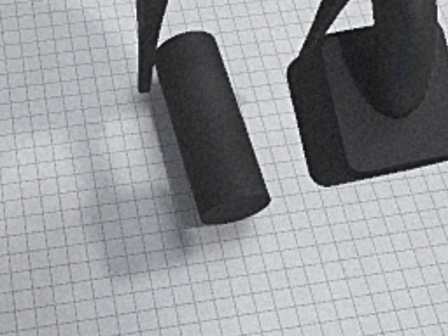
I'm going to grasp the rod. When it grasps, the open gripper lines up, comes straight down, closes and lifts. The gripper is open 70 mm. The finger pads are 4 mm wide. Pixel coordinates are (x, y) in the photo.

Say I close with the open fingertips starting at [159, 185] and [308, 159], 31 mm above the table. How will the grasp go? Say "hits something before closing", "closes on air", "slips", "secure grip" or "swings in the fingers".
slips
